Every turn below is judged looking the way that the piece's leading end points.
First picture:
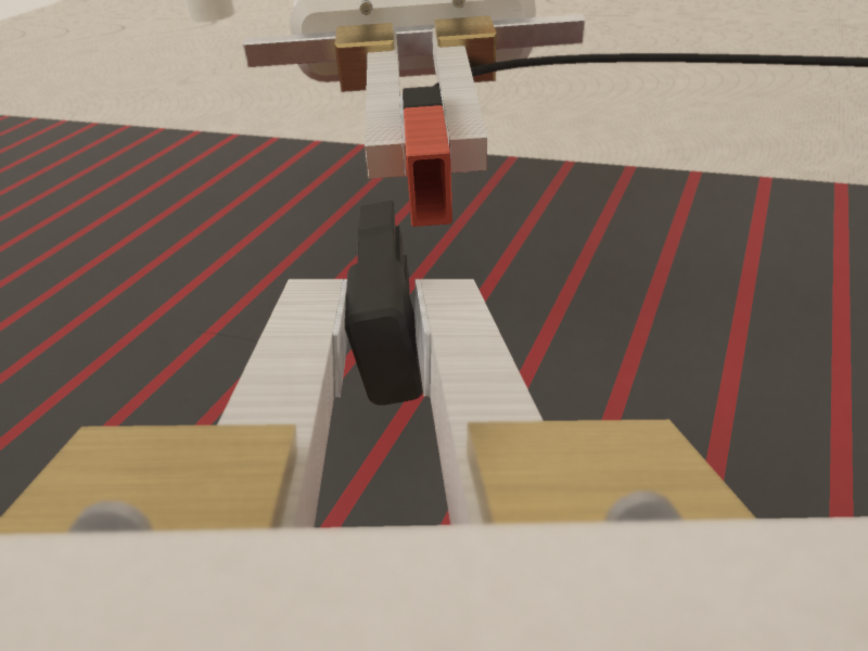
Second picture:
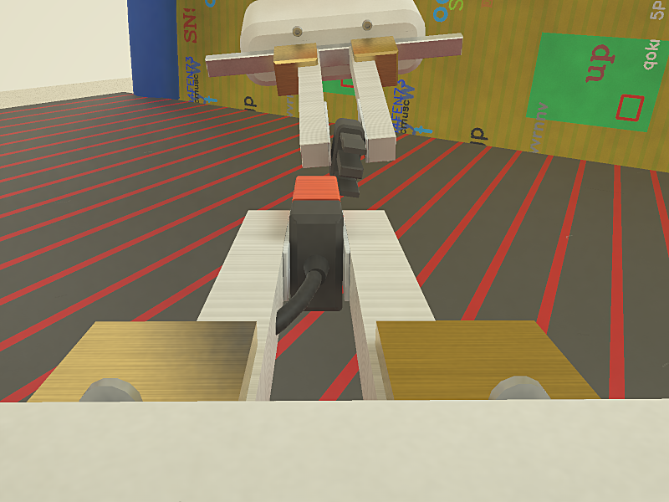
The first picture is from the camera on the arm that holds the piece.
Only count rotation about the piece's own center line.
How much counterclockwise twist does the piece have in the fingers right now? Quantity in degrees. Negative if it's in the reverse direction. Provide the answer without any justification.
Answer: 13
